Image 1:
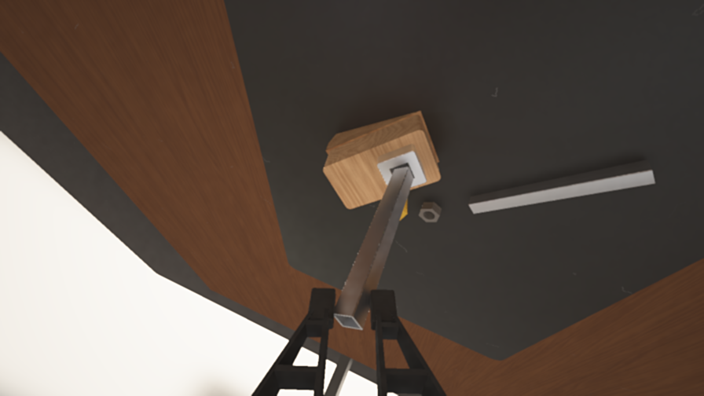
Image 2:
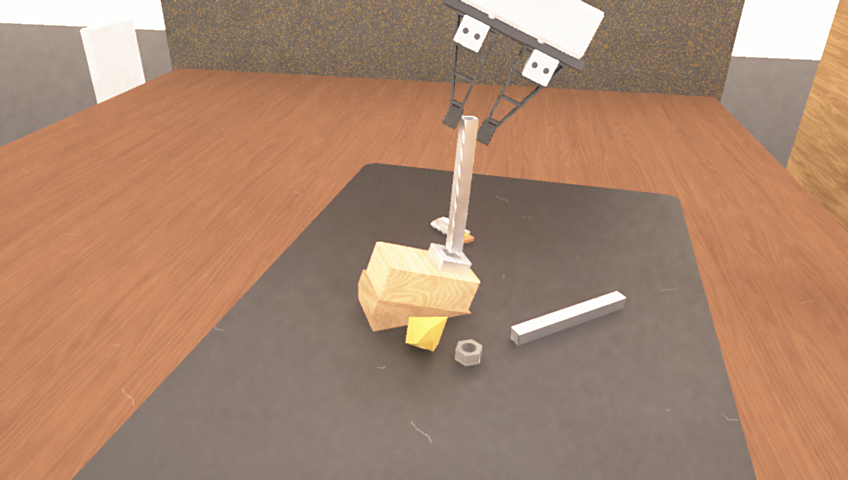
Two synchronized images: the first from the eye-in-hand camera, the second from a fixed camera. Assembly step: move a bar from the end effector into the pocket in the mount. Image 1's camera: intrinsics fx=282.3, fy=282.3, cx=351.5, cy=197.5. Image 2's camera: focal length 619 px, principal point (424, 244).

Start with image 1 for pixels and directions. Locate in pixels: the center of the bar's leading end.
(403, 174)
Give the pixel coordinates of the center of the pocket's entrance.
(402, 173)
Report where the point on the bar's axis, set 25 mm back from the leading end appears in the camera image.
(393, 200)
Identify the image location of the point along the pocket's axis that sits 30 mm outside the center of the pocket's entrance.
(403, 202)
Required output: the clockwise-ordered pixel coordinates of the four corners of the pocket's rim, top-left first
(390, 169), (407, 163), (414, 177), (396, 183)
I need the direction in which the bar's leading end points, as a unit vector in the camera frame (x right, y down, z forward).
[0.35, -0.65, 0.67]
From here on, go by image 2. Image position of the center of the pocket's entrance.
(451, 253)
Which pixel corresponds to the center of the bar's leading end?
(454, 249)
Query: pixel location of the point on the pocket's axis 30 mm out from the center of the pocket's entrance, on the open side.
(466, 217)
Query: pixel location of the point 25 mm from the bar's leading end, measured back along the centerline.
(457, 218)
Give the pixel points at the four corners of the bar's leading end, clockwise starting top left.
(445, 246), (458, 246), (462, 252), (449, 253)
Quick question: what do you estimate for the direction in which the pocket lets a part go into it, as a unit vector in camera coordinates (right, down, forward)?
[-0.34, 0.87, 0.35]
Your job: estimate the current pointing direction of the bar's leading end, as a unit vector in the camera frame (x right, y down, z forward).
[-0.08, 0.90, 0.44]
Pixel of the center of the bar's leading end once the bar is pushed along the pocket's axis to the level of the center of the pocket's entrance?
(452, 253)
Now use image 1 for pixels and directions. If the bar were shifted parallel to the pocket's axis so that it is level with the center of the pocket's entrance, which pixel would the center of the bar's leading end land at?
(403, 171)
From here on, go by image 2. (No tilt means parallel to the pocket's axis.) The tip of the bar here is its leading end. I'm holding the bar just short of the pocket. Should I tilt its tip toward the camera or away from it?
Toward the camera.
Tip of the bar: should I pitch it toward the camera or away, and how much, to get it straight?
Toward, 7°
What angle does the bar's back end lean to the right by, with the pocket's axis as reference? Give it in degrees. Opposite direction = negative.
-14
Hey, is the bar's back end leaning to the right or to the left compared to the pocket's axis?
Left
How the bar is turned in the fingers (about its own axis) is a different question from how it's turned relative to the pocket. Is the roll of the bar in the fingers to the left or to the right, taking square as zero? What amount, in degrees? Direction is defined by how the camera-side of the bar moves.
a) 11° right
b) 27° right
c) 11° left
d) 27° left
b
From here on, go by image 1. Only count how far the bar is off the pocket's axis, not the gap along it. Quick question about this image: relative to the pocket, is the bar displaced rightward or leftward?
It's displaced rightward.
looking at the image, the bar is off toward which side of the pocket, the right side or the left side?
the right side
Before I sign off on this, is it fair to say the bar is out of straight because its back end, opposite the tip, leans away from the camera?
Yes
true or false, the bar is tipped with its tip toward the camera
true
